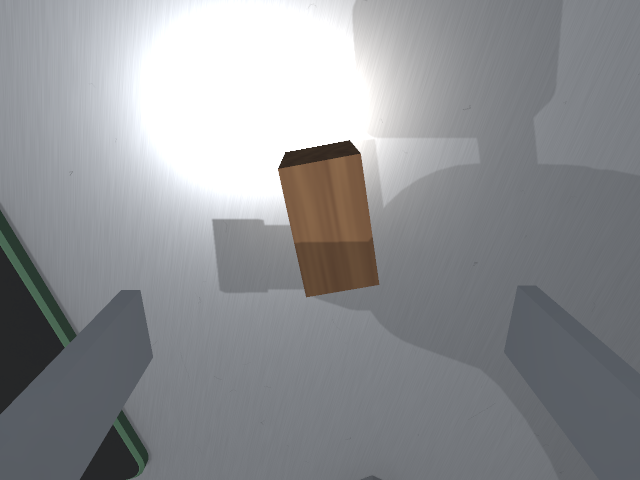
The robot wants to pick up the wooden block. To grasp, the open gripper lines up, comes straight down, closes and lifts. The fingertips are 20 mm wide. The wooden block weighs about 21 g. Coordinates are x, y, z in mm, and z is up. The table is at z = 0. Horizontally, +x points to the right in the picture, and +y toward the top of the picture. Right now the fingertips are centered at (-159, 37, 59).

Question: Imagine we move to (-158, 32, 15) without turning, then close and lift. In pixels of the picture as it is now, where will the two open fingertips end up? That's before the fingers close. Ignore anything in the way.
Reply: (201, 266) and (453, 264)

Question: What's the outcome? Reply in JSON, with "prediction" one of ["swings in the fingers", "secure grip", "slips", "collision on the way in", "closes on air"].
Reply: {"prediction": "secure grip"}
